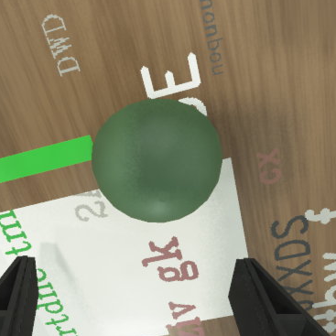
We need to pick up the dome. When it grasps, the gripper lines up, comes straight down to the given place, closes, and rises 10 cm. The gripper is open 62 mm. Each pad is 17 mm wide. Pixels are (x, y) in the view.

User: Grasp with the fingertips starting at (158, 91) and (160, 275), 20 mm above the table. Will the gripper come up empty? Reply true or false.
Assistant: true
